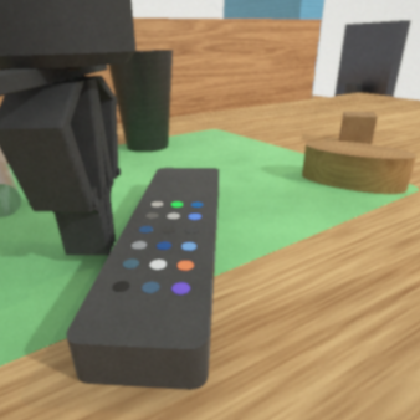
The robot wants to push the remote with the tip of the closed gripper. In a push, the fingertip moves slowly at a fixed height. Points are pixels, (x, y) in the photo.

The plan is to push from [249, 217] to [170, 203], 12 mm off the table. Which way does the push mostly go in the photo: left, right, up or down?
left

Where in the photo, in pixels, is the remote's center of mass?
[173, 235]

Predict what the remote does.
It slides, and turns counterclockwise by about 25° (seen from above).
